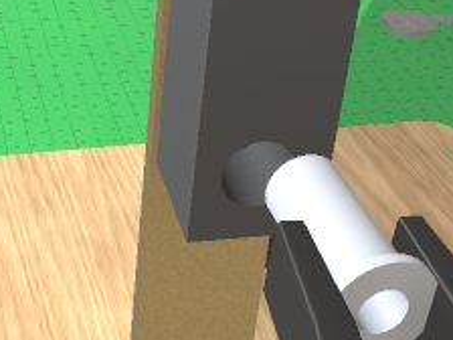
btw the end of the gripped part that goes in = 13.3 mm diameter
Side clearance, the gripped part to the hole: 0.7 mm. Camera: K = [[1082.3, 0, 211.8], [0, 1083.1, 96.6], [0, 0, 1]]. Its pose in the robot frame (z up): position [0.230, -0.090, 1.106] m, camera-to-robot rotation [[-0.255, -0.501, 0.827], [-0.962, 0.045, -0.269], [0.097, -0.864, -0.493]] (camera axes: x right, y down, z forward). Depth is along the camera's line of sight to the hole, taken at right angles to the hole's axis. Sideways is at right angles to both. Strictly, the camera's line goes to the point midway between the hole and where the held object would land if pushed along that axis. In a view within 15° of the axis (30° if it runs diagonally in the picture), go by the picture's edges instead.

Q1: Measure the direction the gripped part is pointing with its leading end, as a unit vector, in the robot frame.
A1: [1.00, 0.04, -0.01]
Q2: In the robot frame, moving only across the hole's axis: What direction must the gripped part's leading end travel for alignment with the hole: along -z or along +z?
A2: -z
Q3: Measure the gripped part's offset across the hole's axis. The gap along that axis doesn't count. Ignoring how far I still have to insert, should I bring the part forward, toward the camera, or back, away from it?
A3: I should bring it back.
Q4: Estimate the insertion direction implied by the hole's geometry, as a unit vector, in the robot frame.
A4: [1.00, 0.00, 0.00]
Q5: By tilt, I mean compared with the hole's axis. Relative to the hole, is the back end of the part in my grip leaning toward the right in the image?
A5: Yes
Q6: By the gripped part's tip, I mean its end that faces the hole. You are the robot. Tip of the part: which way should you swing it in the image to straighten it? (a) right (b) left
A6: a
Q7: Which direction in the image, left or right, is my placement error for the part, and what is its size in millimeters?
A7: Right, 6 mm
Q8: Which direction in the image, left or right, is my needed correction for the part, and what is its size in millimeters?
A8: Left, 6 mm
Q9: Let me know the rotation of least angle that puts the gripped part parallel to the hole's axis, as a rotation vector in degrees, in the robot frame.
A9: [0, 0, -2]
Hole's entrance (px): (258, 174)
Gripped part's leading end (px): (302, 188)
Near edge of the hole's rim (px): (243, 147)
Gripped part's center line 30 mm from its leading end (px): (378, 305)
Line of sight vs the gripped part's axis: 42 degrees
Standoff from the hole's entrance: 20 mm
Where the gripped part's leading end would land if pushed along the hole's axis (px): (266, 124)
